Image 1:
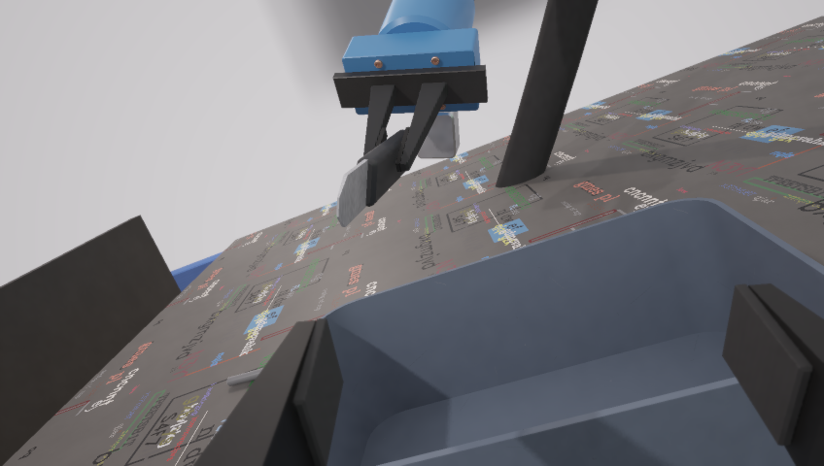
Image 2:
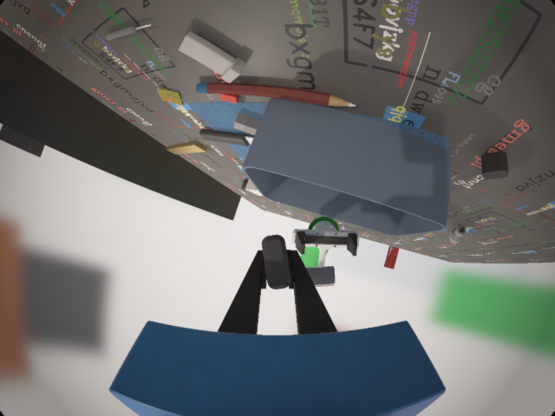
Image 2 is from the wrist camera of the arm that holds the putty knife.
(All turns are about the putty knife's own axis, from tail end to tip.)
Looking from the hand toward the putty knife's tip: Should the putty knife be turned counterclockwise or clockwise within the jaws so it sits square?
Clockwise

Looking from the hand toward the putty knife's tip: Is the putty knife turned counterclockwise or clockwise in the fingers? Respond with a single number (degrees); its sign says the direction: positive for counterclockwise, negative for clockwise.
8.5

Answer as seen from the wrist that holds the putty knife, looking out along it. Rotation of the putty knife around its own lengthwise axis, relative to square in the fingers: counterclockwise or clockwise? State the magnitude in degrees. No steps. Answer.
8.5 degrees counterclockwise
